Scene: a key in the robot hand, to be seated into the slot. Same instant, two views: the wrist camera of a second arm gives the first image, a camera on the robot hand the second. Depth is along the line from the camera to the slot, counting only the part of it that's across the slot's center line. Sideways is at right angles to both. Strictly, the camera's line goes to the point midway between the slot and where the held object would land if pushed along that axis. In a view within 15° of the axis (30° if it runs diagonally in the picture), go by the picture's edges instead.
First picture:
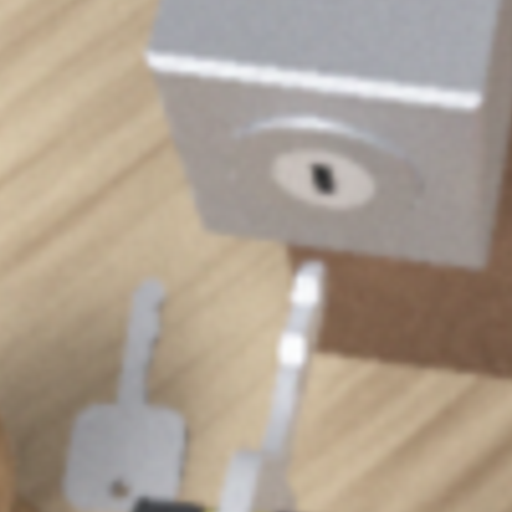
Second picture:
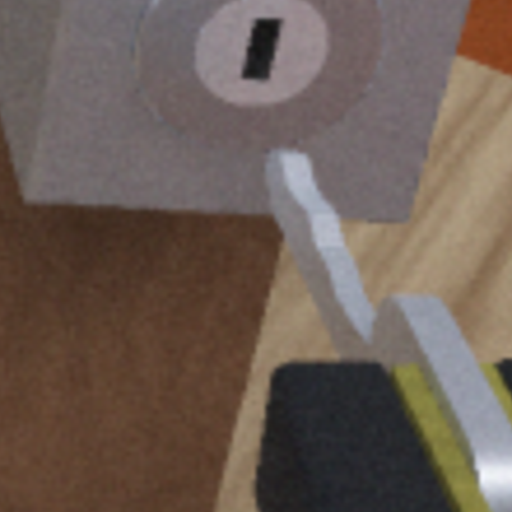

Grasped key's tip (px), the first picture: x=315, y=267
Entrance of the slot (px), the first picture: x=323, y=179
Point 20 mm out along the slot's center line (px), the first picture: x=291, y=325
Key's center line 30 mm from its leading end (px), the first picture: x=265, y=494
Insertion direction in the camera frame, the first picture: [0.15, -0.91, 0.38]
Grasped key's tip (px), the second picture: x=279, y=160
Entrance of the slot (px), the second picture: x=261, y=49
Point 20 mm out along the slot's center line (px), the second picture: x=330, y=185
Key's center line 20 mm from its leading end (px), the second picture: x=353, y=313
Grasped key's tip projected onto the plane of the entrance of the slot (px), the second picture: x=251, y=100
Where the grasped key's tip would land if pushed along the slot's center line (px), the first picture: x=329, y=203

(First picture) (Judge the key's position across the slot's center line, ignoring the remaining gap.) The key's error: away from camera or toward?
Away from the camera.

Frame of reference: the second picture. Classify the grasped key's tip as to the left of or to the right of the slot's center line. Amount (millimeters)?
Left, 2.9 mm

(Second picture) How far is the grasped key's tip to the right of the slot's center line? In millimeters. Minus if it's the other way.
-2.9
